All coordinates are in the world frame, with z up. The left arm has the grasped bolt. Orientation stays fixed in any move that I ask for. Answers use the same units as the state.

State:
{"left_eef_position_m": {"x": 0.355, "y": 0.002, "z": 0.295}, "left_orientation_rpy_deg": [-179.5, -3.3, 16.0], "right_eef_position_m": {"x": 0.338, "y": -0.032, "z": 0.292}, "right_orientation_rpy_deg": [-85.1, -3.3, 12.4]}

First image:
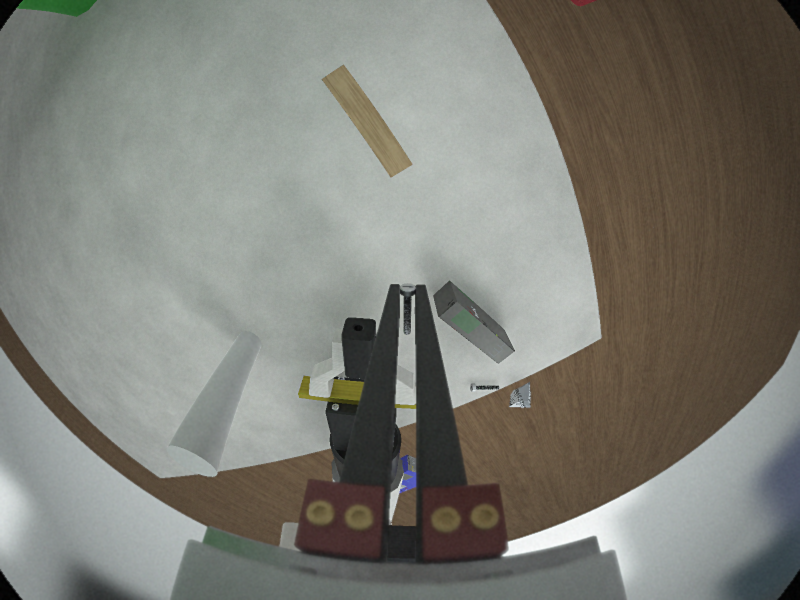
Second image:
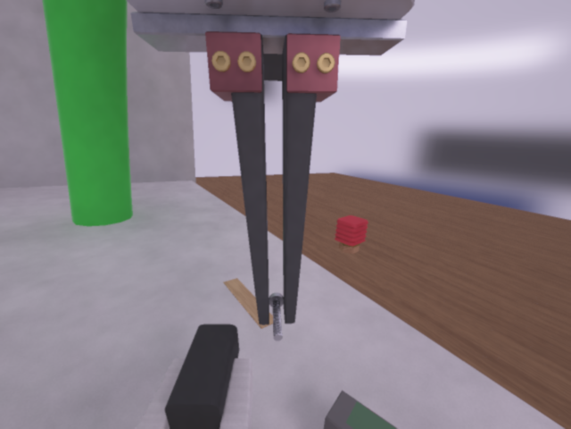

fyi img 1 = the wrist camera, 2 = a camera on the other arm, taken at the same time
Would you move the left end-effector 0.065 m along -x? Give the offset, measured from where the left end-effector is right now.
{"x": -0.065, "y": 0.000, "z": 0.000}
